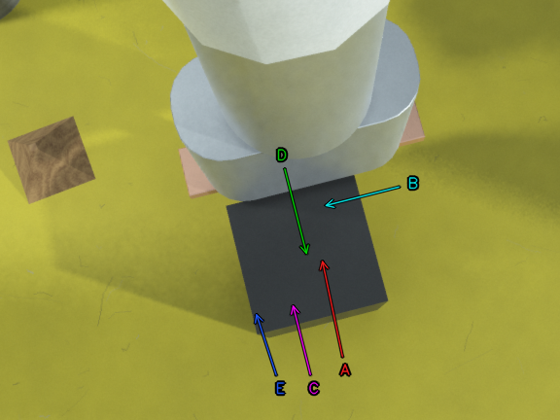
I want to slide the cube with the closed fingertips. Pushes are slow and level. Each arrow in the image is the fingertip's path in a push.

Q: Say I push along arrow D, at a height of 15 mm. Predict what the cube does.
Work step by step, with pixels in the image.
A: The push goes from (284, 168) to (306, 253).
In the image, it goes mostly down.
The center of mass is at (308, 262).
The push's line passes through the center of mass.
Pushing down, through the center of mass, slides it with almost no turn.
Answer: It slides along with almost no turn.
